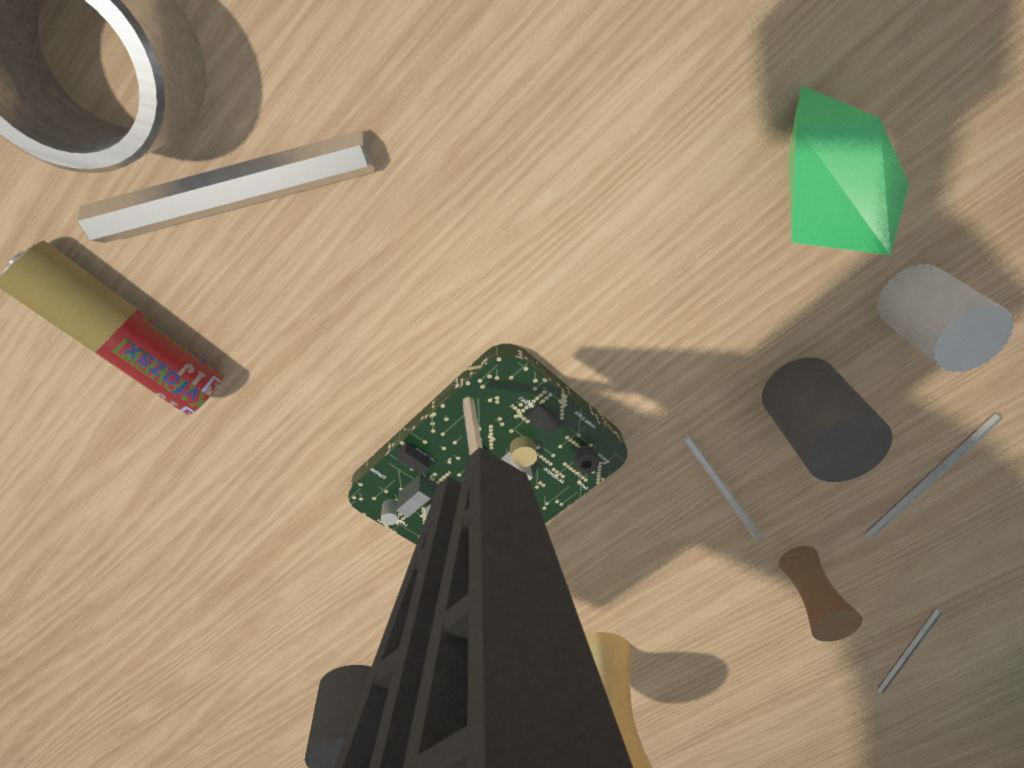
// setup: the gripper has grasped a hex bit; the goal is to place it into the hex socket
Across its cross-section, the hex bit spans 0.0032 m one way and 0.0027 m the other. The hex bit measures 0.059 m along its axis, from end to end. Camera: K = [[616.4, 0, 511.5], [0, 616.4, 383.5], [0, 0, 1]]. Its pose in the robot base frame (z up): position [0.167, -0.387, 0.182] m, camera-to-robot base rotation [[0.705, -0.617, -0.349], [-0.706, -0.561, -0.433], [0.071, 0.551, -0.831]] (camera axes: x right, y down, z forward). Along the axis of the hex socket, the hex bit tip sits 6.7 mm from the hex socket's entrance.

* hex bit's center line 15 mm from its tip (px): x=473, y=433
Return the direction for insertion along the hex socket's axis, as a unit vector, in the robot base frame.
[0.00, 0.00, -1.00]
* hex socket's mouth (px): x=586, y=465
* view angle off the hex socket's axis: 42 deg
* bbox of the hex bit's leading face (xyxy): [462, 396, 473, 406]
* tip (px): x=468, y=401
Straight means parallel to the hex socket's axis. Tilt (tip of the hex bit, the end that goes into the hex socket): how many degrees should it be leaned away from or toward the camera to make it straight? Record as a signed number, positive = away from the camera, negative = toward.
-4°
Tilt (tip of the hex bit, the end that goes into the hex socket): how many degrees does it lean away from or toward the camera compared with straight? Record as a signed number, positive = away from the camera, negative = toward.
4°
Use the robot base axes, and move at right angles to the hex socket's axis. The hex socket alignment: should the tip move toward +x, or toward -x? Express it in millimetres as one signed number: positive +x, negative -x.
+3.1
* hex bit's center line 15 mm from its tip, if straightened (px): x=468, y=438
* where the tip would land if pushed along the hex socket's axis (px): x=467, y=387
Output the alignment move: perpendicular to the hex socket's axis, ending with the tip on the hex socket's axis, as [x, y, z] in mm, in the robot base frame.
[3.1, -44.9, 0.0]
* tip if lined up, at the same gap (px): x=590, y=480
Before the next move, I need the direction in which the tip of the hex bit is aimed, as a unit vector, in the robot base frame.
[-0.10, 0.00, -0.99]
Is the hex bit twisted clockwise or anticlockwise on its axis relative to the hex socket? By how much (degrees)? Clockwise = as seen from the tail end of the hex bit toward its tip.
Hard to tell from this view: somewhere between 15 deg clockwise and 15 deg anticlockwise. I'd look again from closer, or from another side.
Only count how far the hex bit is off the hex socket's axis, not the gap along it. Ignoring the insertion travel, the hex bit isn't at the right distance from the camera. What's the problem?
It's too close to the camera.
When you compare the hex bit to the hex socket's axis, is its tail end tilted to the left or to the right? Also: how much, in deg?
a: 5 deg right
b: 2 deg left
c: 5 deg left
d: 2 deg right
a
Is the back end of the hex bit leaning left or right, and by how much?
Right, 5°
